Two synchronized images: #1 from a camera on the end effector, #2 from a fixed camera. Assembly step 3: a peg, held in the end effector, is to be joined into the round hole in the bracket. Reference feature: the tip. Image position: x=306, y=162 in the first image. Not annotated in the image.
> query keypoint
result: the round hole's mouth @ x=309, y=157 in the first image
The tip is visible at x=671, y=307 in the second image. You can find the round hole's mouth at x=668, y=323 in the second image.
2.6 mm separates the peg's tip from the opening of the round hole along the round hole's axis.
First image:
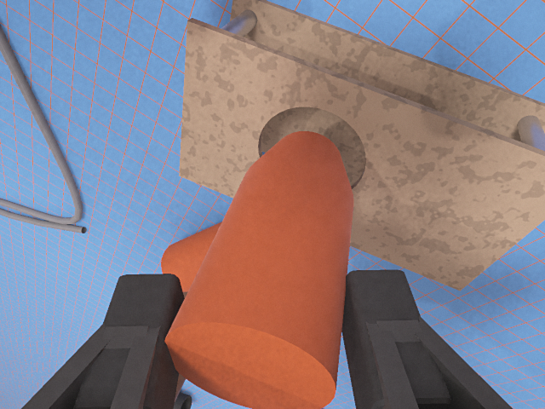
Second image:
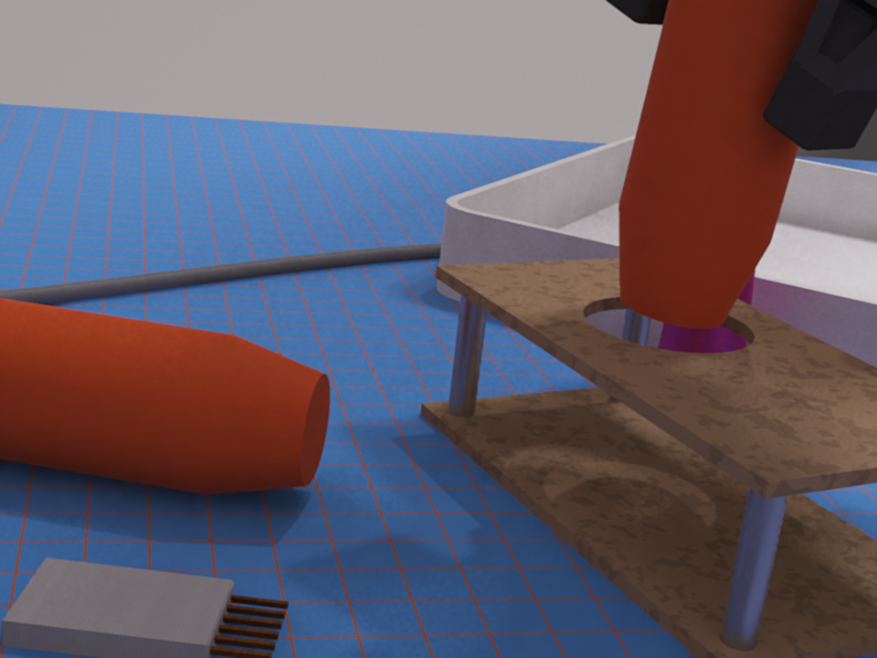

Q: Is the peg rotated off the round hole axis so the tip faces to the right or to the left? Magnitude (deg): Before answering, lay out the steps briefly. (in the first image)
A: Tip at x=306, y=162
50 mm back along its center line: x=254, y=345
If it were straight, that would be at x=227, y=343
The difference has a component of 25.1 px to the right
At about 6.55 px/mm, that's 25.1 / 6.55 = 3.8 mm
Its rear end leans asin(3.8 / 50) = 4° that way, so its tip points to the left
=> 4° left
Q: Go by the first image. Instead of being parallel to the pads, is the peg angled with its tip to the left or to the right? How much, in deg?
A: 15° right
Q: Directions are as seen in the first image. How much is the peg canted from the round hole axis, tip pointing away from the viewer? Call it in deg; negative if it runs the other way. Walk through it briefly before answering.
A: Tip at x=306, y=162
50 mm back along its center line: x=254, y=345
If it were straight, that would be at x=227, y=343
The difference has a component of 7.8 px toward the viewer
At about 2.76 px/mm, that's 7.8 / 2.76 = 2.8 mm
Its rear end leans asin(2.8 / 50) = 3° that way, so its tip points away from the viewer
=> 3
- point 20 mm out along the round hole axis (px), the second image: x=687, y=205
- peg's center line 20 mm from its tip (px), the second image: x=702, y=191
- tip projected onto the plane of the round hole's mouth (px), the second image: x=669, y=322
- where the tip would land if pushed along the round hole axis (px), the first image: x=309, y=156
